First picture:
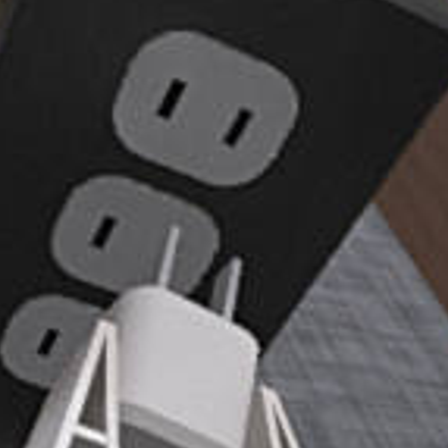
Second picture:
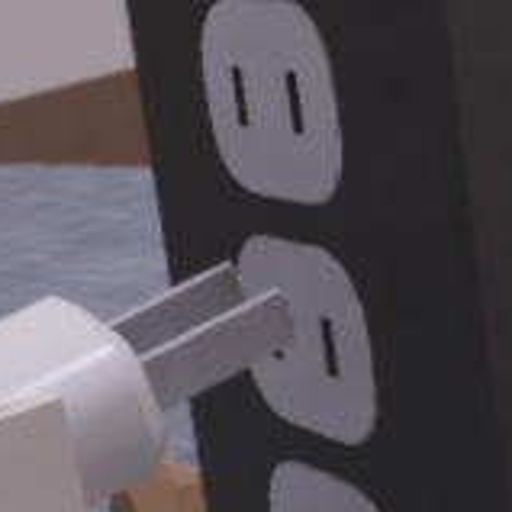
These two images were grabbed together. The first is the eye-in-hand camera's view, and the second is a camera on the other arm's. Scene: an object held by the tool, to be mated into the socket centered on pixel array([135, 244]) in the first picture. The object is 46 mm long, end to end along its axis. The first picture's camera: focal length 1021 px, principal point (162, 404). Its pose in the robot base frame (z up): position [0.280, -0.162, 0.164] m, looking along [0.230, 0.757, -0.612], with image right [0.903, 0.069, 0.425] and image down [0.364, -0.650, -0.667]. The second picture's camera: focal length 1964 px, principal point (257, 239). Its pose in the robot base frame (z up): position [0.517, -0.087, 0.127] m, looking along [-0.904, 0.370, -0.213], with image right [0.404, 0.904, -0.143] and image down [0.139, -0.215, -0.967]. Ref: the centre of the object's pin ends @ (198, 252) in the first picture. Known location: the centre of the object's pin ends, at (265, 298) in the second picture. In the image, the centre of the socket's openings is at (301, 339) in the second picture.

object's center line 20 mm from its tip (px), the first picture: (180, 334)
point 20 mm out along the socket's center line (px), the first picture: (135, 309)
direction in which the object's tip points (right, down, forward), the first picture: [0.17, -0.78, 0.60]
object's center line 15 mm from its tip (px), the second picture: (149, 358)
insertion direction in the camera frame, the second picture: [0.86, -0.23, 0.46]
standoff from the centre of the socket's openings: 9 mm
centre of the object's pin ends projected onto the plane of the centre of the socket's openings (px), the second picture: (329, 280)
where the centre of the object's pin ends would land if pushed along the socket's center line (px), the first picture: (196, 225)
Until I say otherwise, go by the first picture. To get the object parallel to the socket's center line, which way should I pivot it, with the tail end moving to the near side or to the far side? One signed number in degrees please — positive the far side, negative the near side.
-8.8
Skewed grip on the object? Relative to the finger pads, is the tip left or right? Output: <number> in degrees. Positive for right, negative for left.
5.6
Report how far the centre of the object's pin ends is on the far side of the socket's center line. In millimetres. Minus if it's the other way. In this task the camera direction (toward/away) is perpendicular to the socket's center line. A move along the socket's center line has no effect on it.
-4
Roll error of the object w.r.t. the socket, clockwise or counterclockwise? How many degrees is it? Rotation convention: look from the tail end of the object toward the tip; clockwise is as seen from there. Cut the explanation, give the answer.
clockwise, 4.1°
